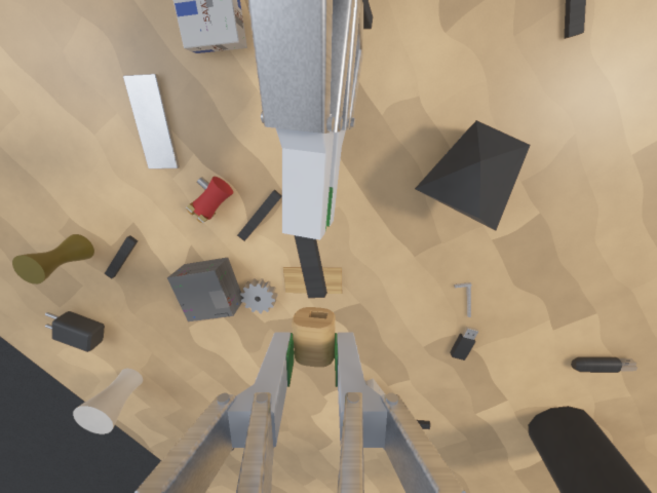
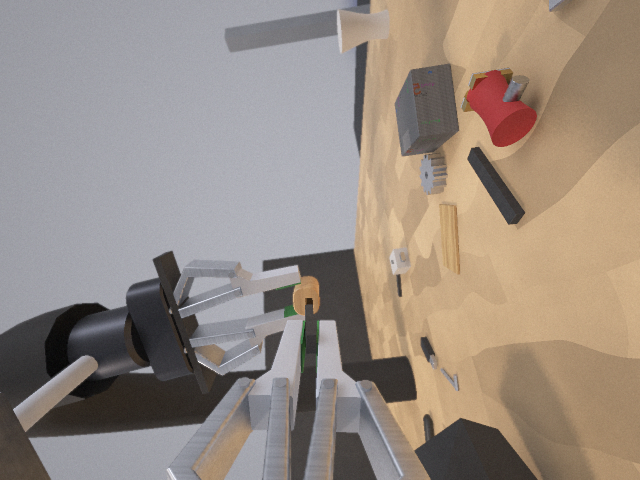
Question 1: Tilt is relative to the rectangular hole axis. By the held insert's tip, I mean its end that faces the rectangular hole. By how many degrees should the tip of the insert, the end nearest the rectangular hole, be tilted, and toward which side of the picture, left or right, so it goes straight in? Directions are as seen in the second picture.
2° to the right
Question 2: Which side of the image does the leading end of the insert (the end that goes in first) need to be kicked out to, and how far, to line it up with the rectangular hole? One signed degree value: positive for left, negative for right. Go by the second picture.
-2°
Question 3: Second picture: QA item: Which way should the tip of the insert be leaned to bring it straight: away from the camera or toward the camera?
The tip should be leaned 11° toward the camera.
